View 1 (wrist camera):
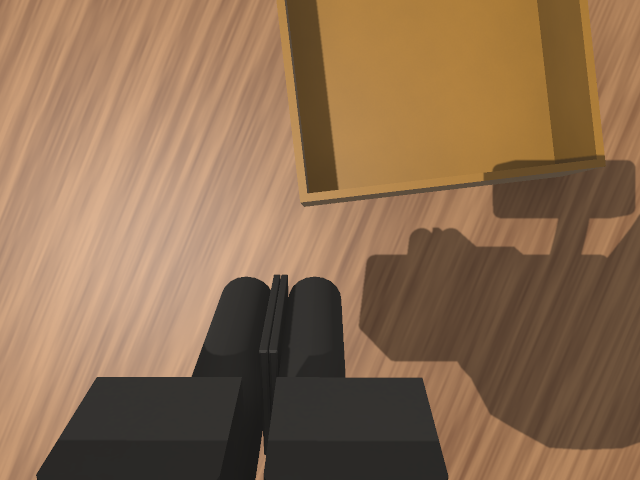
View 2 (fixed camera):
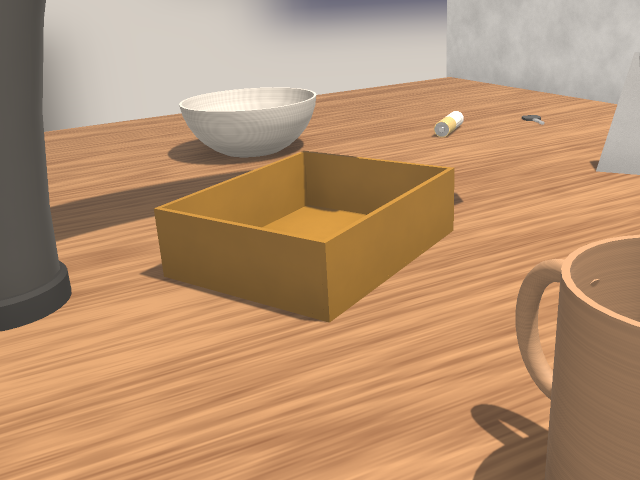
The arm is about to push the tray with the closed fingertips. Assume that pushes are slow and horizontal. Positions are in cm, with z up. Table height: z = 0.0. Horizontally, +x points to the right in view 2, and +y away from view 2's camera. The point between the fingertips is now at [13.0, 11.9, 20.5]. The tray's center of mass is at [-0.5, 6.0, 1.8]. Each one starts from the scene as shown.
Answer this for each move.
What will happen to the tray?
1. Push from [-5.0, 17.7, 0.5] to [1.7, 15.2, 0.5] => It slides, and turns clockwise by about 25° (seen from above).
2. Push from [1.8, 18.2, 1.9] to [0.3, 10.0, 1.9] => It slides along with almost no turn.
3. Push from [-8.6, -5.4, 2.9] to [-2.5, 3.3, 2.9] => It slides along with almost no turn.
